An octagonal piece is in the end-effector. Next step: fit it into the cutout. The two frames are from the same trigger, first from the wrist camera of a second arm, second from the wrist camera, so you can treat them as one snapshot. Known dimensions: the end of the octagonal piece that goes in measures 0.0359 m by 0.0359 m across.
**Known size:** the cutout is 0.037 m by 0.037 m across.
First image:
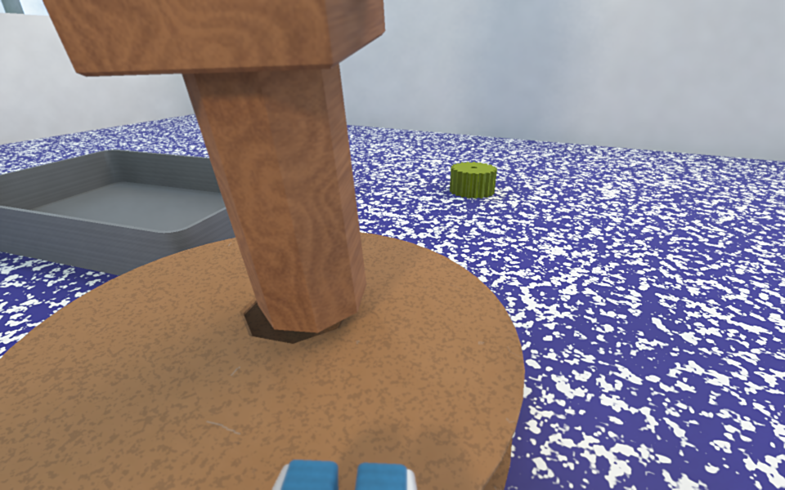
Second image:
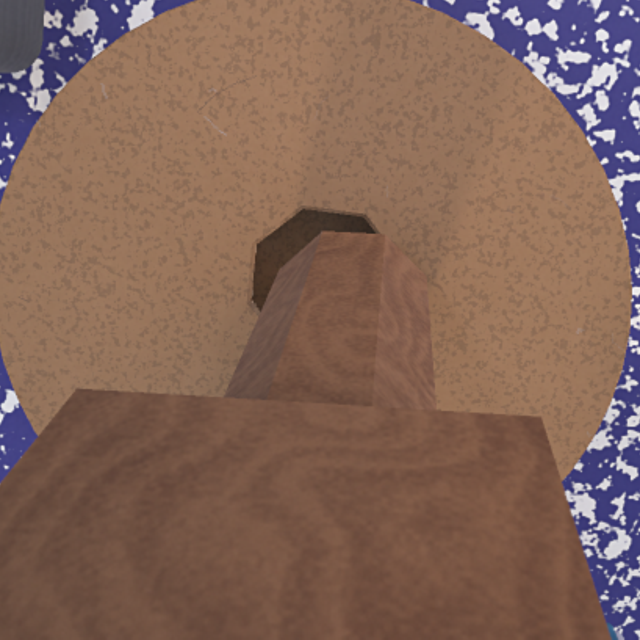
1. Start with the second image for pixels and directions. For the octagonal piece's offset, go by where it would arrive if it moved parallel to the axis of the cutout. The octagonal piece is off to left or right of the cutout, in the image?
Right
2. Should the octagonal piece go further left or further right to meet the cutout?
left
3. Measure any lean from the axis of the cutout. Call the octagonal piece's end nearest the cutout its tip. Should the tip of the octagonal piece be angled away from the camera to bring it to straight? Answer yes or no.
yes
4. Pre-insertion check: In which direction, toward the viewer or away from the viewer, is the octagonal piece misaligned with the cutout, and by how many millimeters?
Away from the viewer, 1 mm
